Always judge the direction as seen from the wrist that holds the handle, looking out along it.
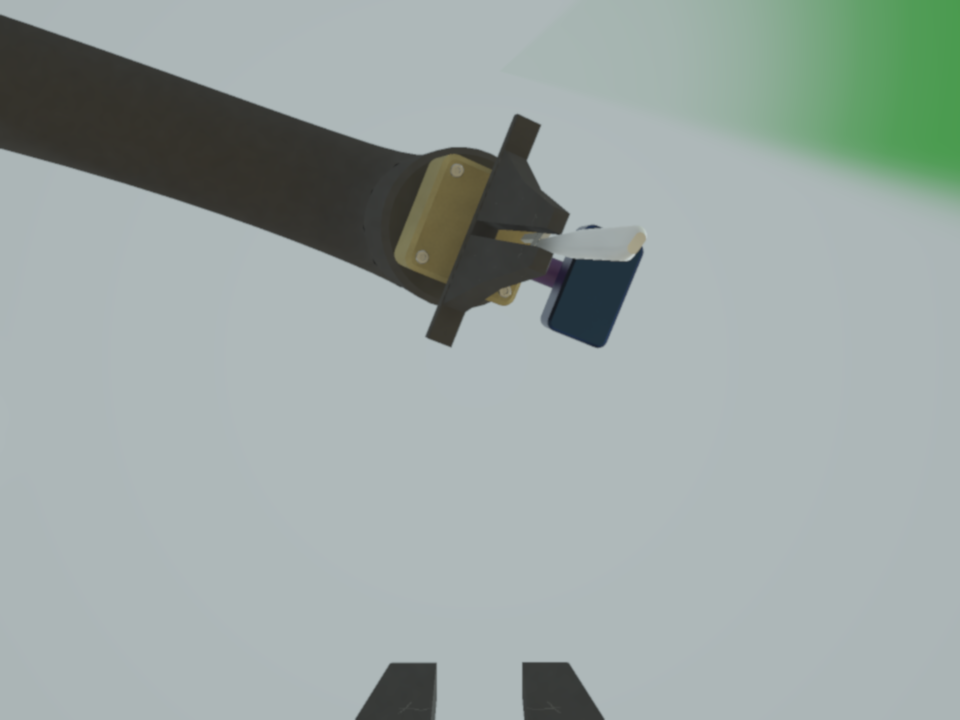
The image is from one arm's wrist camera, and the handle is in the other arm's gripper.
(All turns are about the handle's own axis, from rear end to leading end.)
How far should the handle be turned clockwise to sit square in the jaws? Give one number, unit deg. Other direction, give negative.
15

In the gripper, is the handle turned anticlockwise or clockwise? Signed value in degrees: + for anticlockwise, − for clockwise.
15
